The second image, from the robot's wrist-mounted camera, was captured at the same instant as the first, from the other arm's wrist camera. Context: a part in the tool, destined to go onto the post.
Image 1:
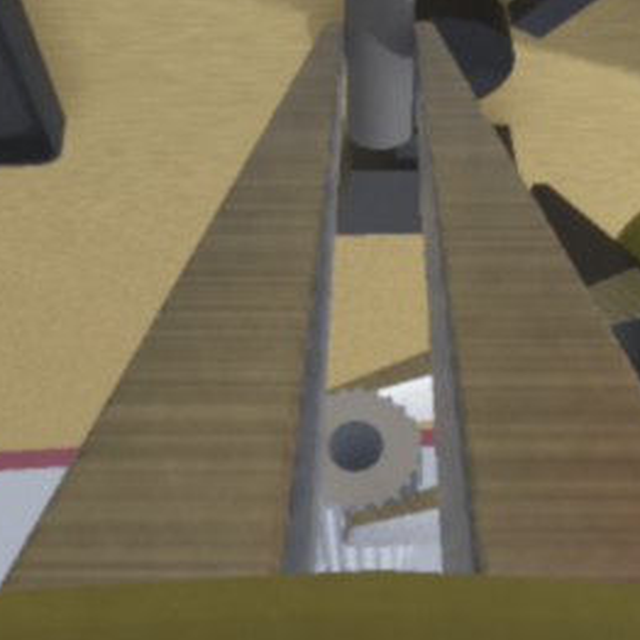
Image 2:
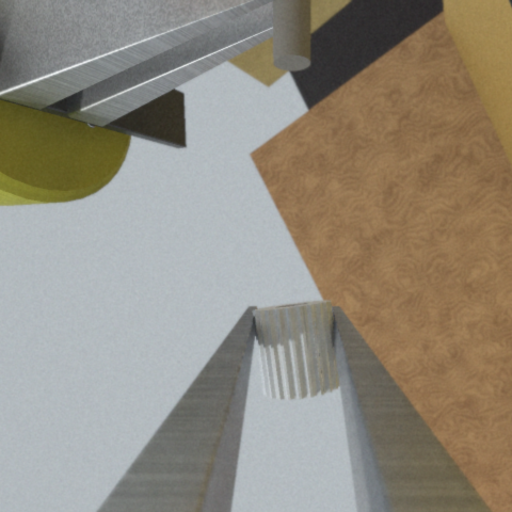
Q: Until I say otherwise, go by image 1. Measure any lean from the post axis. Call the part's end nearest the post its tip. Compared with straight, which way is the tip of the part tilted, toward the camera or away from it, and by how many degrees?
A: Toward the camera, 9.0°
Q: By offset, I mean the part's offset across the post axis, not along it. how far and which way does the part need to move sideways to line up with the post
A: 3.8 mm right
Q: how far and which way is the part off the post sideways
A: 3.8 mm left
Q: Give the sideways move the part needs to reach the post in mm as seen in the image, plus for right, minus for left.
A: +3.8 mm
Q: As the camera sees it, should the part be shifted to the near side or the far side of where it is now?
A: the far side
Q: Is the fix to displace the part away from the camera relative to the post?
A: Yes
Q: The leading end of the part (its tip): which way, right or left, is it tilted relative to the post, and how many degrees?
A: Left, 1.6°
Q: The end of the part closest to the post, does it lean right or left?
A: It leans left.
